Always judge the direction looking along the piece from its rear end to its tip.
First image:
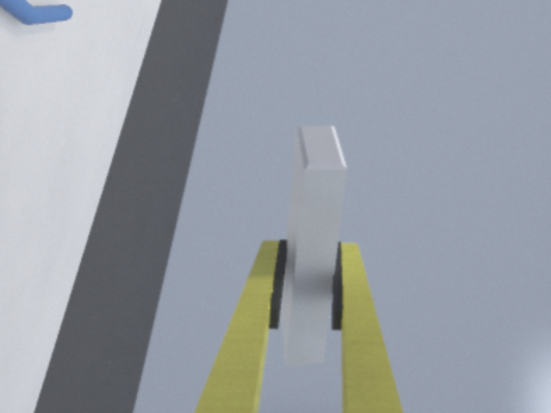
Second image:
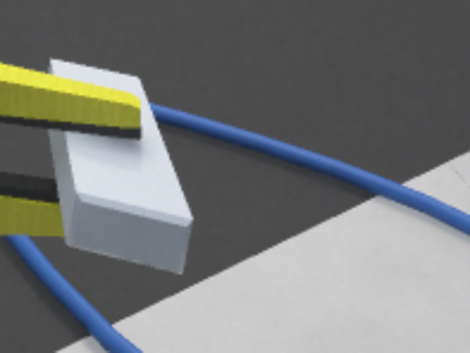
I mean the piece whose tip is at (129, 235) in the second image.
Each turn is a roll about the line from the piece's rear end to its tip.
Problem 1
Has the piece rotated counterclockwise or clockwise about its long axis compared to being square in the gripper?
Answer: counterclockwise
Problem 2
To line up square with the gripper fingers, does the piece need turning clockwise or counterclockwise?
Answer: clockwise
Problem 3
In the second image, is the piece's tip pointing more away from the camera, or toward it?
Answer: toward
